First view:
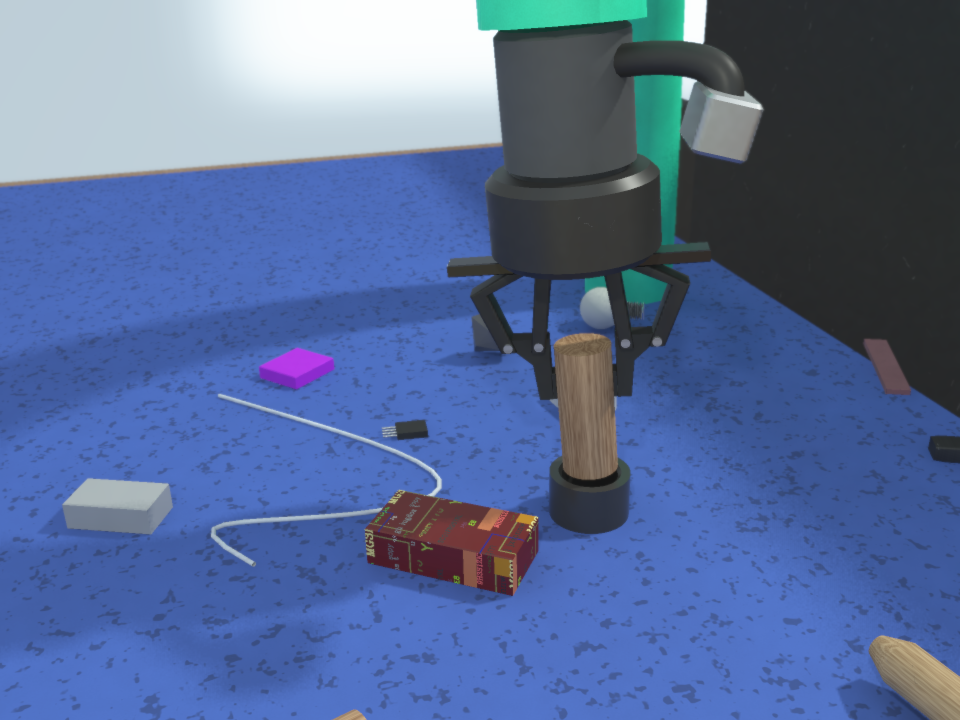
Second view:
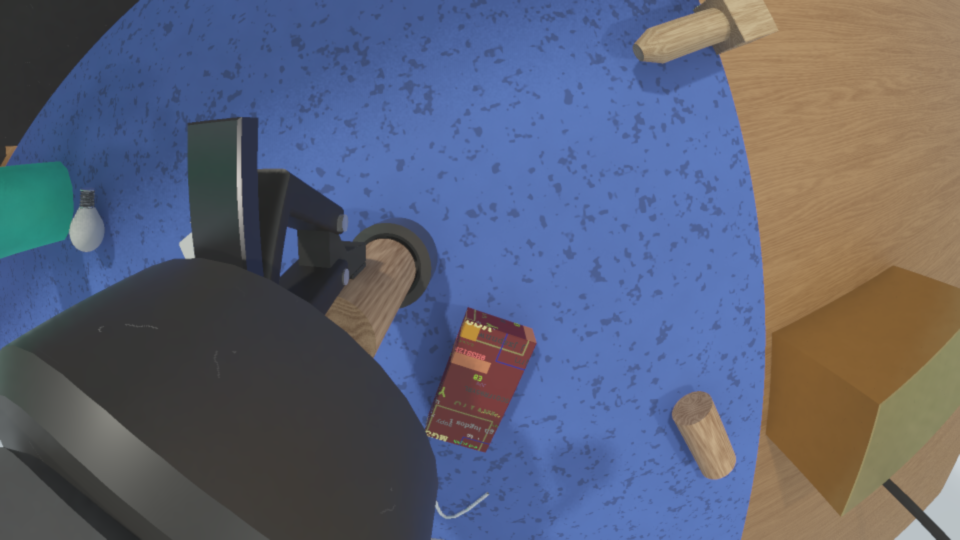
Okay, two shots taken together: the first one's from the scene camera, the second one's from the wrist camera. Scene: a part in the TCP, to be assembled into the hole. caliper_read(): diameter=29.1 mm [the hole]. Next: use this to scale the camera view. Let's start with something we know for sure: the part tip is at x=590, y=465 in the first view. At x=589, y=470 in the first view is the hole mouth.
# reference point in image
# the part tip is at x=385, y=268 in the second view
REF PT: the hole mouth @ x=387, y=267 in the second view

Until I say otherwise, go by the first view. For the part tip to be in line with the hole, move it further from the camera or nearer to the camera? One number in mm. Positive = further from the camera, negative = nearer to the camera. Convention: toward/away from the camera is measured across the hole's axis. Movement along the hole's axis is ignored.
0.0

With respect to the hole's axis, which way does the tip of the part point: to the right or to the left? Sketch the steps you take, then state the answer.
Tip at x=590, y=465
50 mm back along its center line: x=584, y=378
If it were straight, that would be at x=592, y=378
The difference has a component of 8.3 px to the left
At about 2.03 px/mm, that's 8.3 / 2.03 = 4.1 mm
Its back end leans asin(4.1 / 50) = 5° that way, so its tip points to the right
=> right
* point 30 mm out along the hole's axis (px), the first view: x=591, y=419
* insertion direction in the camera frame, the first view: [0.02, 0.91, 0.41]
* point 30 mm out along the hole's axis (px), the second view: x=369, y=284
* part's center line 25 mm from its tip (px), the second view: x=370, y=287
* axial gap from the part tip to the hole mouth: 3.1 mm
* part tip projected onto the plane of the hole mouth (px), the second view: x=387, y=266
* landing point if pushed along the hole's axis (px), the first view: x=590, y=470

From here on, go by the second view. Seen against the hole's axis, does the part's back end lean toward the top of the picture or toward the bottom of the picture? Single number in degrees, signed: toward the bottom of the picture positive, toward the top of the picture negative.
5

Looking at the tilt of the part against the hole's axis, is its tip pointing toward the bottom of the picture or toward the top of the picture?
up
